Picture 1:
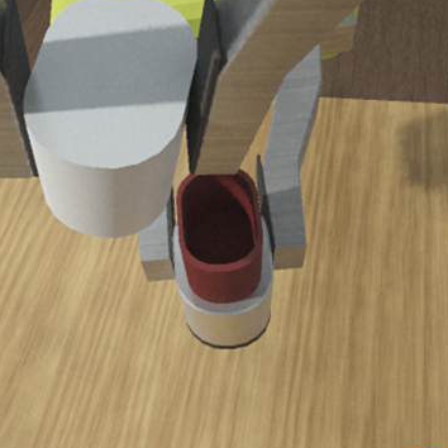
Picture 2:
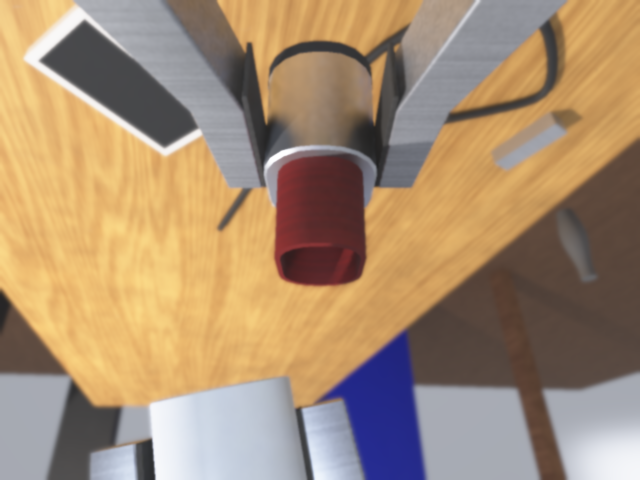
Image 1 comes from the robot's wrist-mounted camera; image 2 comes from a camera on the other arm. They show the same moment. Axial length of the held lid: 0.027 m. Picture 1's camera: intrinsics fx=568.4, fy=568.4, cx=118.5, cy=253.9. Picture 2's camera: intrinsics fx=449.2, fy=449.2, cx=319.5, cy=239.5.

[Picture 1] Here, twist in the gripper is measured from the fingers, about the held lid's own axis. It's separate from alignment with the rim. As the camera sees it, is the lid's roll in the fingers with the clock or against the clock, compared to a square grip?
with the clock
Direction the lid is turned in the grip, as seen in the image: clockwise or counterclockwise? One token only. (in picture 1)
clockwise
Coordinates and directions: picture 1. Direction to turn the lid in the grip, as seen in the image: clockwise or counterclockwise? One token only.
counterclockwise
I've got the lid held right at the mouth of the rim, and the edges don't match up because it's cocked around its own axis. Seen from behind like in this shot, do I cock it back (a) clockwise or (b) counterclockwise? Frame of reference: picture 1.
b
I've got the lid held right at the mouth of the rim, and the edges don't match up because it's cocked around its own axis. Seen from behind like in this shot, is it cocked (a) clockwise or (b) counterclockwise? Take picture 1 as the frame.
a
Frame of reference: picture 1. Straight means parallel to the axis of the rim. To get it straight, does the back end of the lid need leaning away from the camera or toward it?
Away from the camera
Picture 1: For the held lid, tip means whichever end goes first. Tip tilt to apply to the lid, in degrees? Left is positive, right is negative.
-10°
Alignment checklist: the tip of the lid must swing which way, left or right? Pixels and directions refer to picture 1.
right
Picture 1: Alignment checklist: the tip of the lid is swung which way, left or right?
left
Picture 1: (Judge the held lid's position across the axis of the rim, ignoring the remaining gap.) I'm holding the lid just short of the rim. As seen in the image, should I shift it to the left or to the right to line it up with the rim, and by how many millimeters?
To the right, 20.3 mm
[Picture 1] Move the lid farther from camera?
No
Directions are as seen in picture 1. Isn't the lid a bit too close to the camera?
No
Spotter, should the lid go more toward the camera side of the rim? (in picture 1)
Yes
